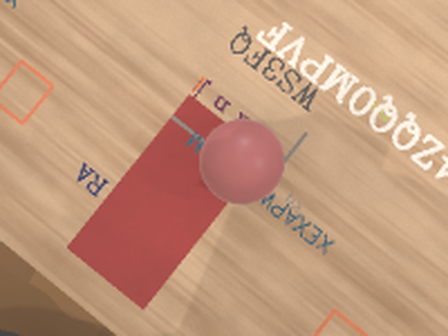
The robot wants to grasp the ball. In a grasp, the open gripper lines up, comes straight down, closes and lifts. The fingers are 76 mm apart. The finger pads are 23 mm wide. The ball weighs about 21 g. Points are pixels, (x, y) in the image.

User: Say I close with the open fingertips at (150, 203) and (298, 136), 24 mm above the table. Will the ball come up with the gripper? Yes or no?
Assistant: Yes
